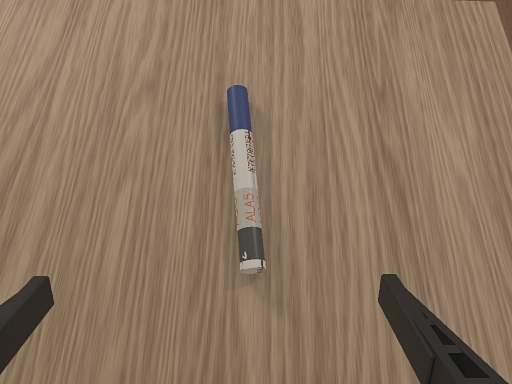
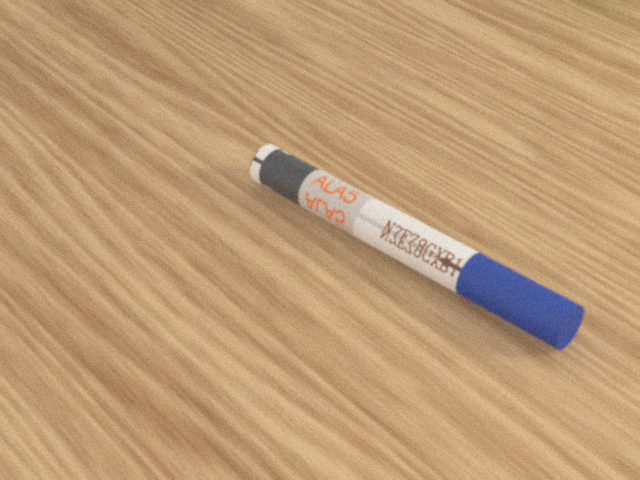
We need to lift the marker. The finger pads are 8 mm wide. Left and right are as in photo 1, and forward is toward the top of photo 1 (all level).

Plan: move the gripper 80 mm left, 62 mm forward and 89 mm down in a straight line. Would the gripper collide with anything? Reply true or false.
false
